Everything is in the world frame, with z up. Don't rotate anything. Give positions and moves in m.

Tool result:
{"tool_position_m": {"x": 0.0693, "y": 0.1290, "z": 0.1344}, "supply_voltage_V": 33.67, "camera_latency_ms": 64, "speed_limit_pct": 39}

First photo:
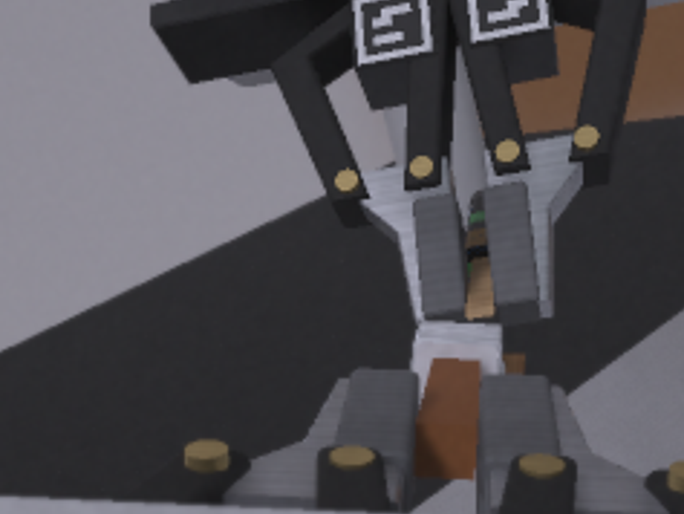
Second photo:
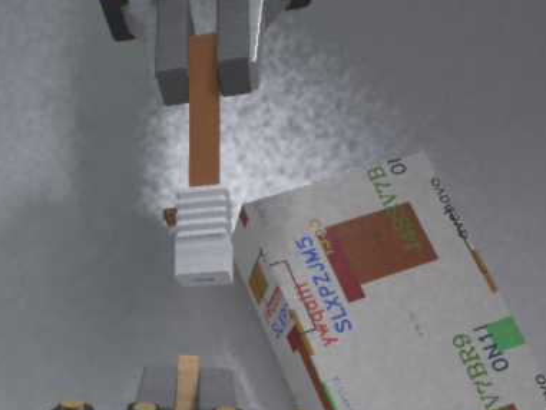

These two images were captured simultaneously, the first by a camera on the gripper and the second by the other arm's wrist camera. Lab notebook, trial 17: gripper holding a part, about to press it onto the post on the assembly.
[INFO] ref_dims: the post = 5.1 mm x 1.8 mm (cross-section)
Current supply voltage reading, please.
33.67 V

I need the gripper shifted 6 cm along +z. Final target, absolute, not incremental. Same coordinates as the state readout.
{"x": 0.0693, "y": 0.1290, "z": 0.1944}
